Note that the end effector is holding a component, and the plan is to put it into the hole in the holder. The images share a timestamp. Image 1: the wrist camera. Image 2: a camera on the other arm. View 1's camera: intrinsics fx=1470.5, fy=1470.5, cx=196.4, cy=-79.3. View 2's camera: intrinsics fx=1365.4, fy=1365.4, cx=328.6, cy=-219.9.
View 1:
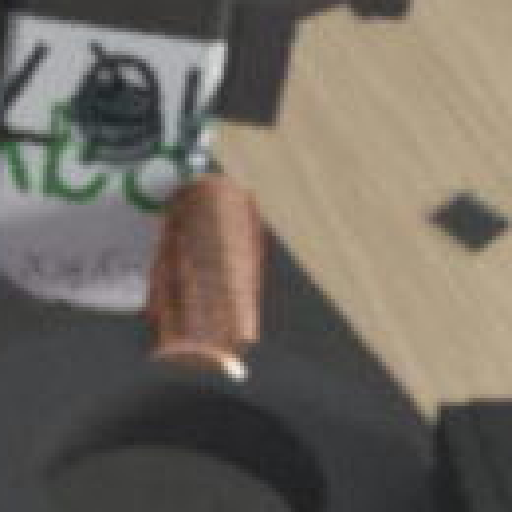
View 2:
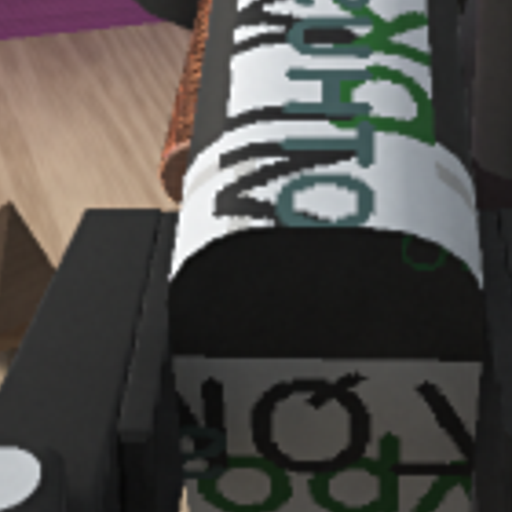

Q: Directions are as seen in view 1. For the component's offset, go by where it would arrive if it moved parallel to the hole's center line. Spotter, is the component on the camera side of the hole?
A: No
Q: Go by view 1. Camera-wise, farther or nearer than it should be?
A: Farther
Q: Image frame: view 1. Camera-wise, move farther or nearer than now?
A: Nearer
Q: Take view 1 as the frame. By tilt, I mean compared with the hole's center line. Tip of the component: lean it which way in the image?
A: Left
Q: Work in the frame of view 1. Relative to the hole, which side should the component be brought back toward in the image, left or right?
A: Left
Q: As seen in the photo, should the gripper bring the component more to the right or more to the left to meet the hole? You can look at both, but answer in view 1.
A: It should bring it more to the left.
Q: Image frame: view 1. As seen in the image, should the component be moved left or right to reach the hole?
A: Left
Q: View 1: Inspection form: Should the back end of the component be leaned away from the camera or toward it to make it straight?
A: The back end should be leaned 2° toward the camera.
